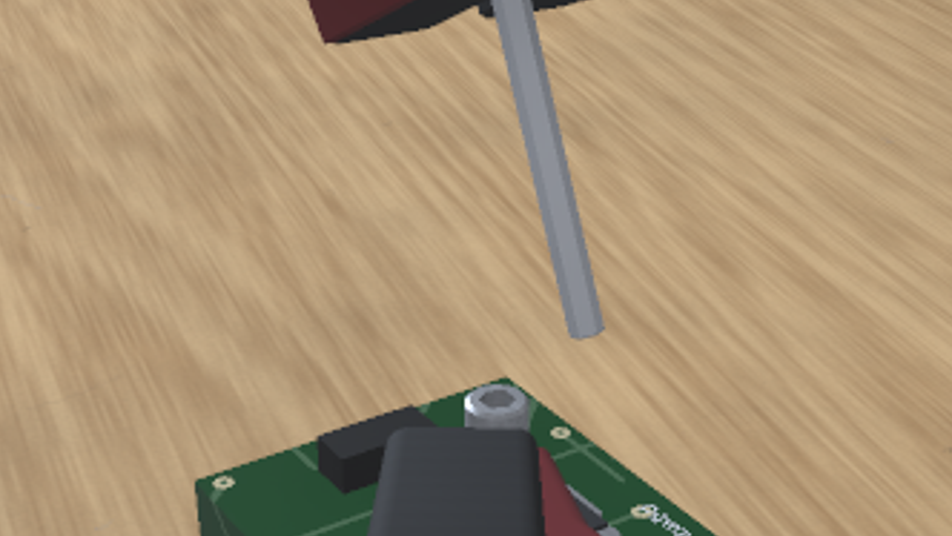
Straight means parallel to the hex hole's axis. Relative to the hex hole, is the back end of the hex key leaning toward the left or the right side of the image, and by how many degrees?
Toward the left side, 15 degrees
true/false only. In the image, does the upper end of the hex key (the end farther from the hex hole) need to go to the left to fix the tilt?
false
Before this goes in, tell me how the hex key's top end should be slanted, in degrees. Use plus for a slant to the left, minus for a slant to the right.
-15°
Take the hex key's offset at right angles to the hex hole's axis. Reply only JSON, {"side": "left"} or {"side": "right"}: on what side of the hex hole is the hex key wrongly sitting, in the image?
{"side": "right"}
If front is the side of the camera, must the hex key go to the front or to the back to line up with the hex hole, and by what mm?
To the back, 1.1 mm.
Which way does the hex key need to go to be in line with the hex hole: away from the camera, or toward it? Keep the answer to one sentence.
It needs to go away from the camera.
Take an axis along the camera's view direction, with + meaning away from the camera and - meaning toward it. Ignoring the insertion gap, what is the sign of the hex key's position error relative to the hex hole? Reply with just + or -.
-
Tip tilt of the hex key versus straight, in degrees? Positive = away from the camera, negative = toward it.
-17°
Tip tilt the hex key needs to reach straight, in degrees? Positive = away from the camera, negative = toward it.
+17°
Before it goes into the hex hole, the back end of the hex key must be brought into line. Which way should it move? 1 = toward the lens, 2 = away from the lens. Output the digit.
1
